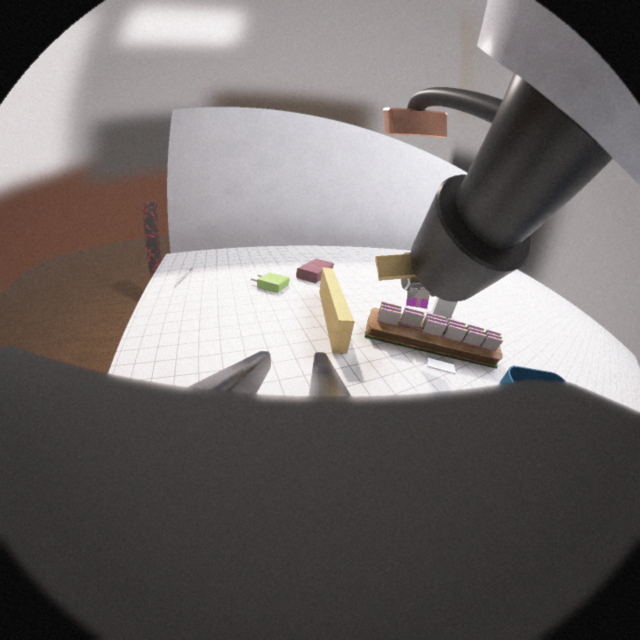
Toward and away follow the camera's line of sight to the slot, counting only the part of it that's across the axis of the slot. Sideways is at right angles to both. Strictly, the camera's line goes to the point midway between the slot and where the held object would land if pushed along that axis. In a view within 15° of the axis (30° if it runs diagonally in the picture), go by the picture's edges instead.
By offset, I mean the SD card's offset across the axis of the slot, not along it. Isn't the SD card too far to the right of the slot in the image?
No

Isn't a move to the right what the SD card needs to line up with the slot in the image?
Yes

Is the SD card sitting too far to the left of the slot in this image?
Yes

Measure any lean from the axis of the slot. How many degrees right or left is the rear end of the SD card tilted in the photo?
11° left.

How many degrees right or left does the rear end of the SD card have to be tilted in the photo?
11° right.

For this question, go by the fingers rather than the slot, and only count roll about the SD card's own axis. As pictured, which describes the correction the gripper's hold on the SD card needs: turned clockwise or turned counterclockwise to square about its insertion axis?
It needs to be turned counterclockwise.
